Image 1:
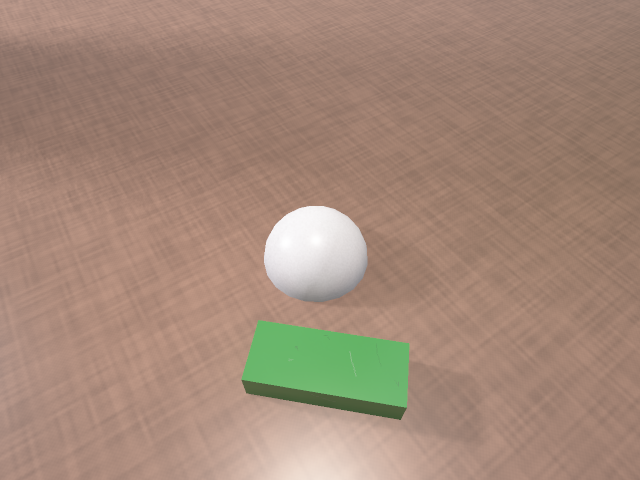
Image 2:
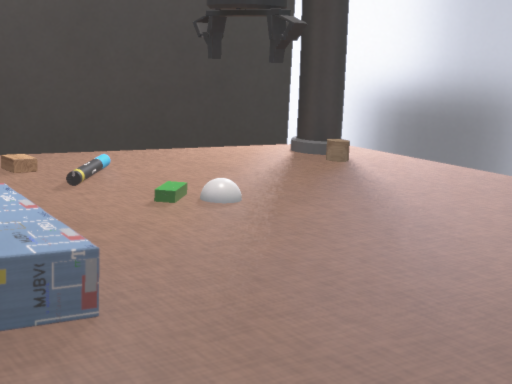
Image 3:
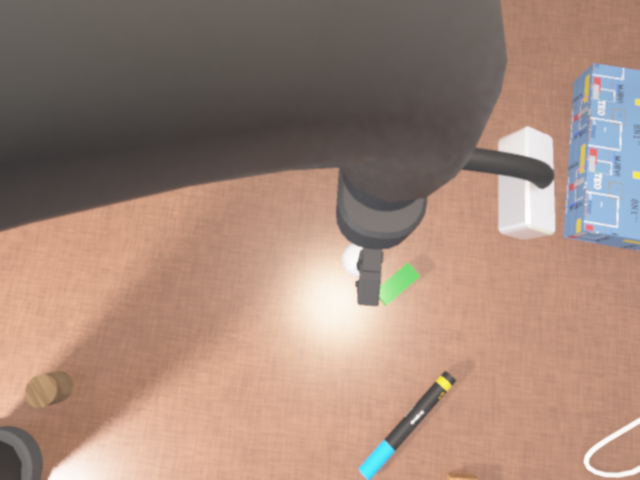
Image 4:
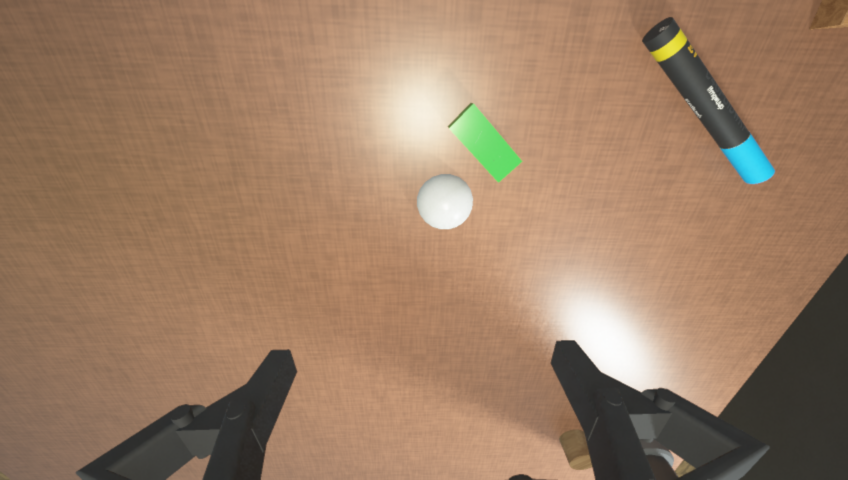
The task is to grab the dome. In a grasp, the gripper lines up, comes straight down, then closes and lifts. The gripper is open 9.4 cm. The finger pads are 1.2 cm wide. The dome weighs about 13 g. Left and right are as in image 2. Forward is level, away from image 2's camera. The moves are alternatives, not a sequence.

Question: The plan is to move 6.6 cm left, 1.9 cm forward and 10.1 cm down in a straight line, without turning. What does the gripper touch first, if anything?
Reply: Nothing

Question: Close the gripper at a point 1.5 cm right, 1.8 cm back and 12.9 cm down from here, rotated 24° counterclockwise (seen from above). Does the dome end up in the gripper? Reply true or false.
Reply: false
